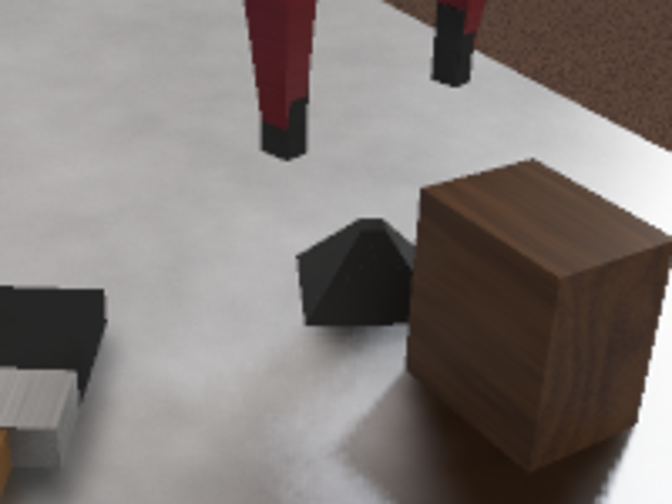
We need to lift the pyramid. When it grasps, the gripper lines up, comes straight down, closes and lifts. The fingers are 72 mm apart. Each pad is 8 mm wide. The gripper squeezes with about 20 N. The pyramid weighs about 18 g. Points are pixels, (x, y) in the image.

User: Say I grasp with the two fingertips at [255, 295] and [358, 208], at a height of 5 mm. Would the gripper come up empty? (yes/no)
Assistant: yes
